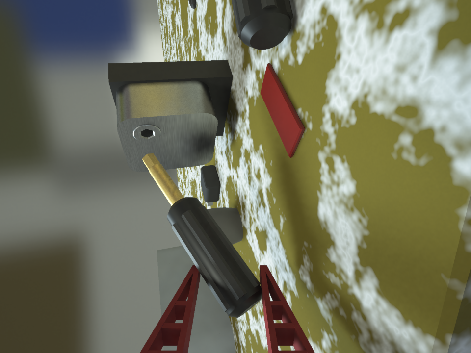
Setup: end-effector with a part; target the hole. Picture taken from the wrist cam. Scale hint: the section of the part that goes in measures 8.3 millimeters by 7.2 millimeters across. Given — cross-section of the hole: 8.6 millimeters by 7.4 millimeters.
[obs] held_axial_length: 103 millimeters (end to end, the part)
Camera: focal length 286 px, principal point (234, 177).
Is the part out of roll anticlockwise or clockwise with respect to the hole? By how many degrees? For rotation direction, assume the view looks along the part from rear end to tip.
Can't tell exactly from this view: probably between 1.0° clockwise and 27.0° anticlockwise. A closer look or another angle would help.

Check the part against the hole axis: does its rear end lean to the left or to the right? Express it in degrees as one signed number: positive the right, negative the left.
21.4

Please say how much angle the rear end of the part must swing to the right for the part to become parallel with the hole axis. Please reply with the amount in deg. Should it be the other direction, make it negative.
-21.4

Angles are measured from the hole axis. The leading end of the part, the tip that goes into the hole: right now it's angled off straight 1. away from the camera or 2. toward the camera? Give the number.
1

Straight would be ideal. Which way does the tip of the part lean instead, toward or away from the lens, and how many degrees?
Away from the lens, 5.8°

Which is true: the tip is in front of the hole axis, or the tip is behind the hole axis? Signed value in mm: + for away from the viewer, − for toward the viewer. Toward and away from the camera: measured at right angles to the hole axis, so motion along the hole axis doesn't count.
-1.0

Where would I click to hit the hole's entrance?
(147, 134)

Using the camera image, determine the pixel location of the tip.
(148, 157)

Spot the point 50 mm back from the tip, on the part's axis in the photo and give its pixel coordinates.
(190, 220)

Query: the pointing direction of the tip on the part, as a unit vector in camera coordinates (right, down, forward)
[-0.58, -0.70, 0.42]

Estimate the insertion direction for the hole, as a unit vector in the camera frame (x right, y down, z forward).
[-0.23, -0.85, 0.48]

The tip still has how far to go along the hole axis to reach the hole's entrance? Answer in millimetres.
18.9 mm

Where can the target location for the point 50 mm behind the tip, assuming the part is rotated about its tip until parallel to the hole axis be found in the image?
(156, 235)

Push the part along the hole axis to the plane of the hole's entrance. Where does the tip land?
(145, 133)
